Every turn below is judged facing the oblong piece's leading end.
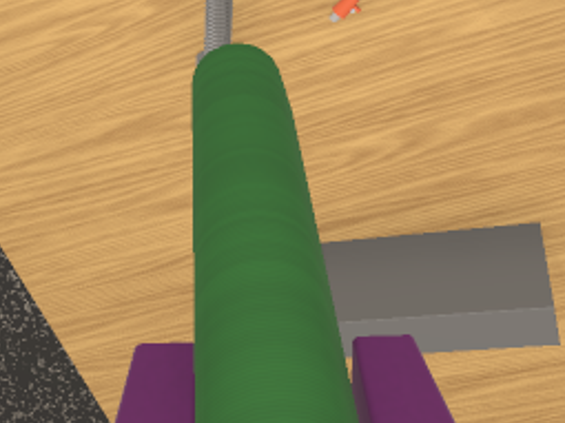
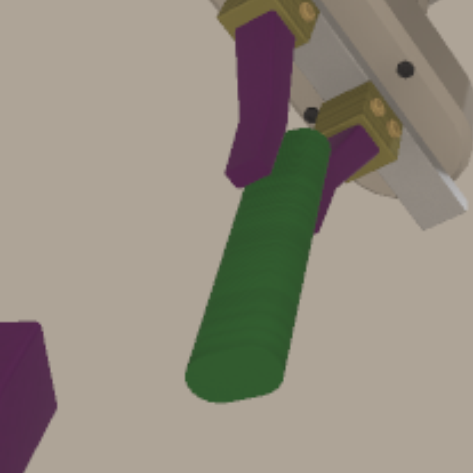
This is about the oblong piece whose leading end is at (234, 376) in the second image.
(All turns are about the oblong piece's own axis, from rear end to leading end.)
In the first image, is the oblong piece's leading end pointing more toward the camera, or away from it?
Away

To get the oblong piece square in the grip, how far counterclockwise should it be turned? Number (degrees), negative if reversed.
16

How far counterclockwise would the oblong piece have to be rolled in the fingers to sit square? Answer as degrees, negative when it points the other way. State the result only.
16
